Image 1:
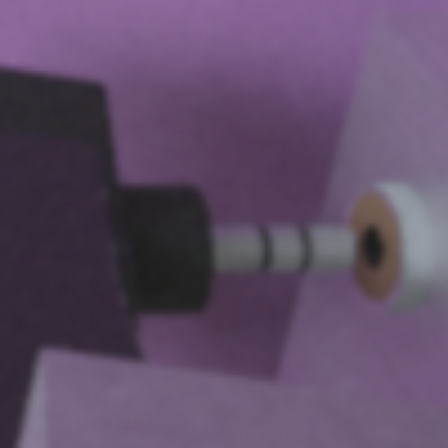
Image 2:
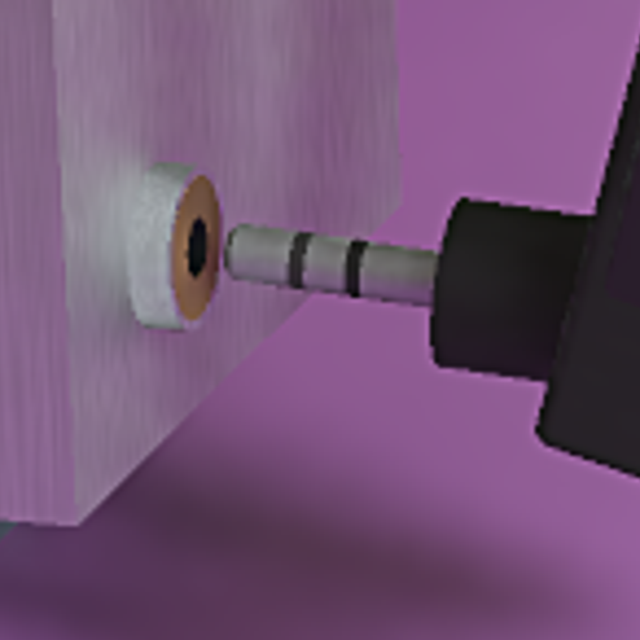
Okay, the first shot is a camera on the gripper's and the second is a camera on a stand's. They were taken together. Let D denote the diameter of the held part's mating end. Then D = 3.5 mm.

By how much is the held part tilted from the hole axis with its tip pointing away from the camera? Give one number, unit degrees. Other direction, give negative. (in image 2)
-5

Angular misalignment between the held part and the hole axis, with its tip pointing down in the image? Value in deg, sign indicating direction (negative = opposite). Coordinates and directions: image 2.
-4

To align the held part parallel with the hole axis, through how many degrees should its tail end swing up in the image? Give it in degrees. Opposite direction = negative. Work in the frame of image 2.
4

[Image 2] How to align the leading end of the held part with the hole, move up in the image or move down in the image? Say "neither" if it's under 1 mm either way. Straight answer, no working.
neither

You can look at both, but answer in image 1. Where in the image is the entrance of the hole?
(373, 247)

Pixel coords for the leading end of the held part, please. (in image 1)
(351, 248)

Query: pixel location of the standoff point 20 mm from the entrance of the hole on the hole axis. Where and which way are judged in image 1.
(157, 250)

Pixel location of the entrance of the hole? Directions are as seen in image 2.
(196, 248)

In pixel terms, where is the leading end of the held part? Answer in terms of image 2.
(228, 250)

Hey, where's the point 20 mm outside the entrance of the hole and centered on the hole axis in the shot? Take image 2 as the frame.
(510, 271)

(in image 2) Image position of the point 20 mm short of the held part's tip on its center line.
(547, 296)

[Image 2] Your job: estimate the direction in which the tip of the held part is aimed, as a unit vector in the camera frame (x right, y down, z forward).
[-0.96, -0.15, 0.25]

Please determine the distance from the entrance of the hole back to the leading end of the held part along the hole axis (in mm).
2.1 mm

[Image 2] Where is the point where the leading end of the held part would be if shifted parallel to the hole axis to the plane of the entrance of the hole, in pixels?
(197, 247)

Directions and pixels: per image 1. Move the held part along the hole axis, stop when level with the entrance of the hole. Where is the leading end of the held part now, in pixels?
(373, 247)

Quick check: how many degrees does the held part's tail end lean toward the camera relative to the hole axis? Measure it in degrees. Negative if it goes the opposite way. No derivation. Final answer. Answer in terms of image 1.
-6
